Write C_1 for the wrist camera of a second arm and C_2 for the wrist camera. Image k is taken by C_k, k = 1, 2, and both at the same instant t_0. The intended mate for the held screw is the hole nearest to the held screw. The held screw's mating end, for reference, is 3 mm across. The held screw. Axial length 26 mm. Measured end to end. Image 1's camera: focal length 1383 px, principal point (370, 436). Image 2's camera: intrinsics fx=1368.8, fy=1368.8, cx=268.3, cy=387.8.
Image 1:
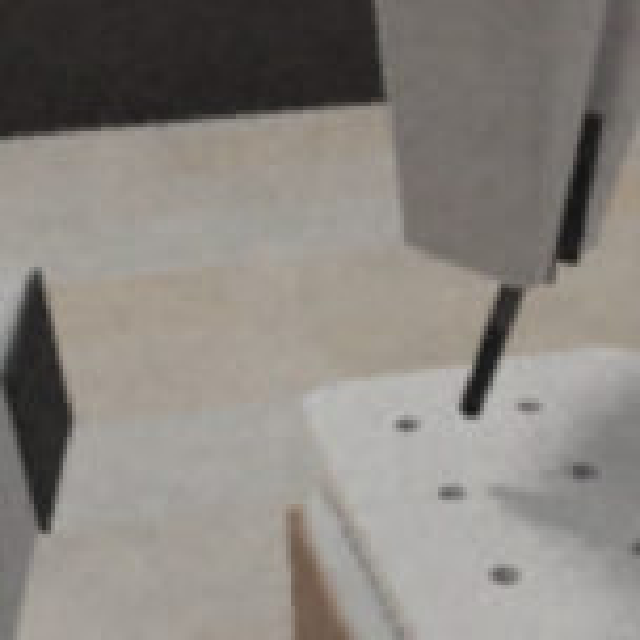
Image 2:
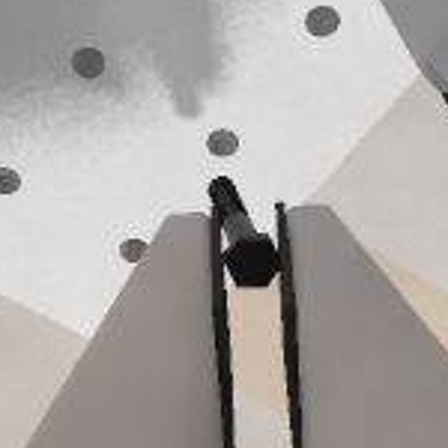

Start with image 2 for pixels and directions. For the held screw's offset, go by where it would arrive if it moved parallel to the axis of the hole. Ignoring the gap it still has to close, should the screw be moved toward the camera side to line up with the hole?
No
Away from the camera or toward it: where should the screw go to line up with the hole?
Away from it
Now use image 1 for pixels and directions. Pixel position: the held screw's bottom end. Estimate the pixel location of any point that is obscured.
(469, 410)
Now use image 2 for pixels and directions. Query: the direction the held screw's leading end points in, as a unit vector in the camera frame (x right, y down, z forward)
[-0.14, -0.39, 0.91]
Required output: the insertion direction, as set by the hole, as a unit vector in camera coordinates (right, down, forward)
[-0.05, -0.68, 0.73]
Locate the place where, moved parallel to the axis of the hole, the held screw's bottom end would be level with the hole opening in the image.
(218, 128)
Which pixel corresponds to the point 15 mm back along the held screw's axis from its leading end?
(238, 229)
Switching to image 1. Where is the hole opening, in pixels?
(452, 493)
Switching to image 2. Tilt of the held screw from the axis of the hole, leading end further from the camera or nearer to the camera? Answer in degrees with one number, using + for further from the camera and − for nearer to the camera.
19
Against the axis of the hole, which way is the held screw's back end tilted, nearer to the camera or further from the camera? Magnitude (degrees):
19° nearer
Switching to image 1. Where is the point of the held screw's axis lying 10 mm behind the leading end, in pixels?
(490, 349)
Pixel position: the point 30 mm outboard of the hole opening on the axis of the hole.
(457, 266)
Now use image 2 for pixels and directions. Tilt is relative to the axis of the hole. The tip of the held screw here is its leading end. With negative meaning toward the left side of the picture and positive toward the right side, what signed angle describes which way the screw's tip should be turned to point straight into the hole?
+6°
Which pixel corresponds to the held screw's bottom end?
(221, 189)
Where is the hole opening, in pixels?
(222, 143)
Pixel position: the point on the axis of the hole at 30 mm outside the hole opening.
(230, 312)
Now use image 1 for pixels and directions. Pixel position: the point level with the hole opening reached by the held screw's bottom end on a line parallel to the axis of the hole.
(467, 496)
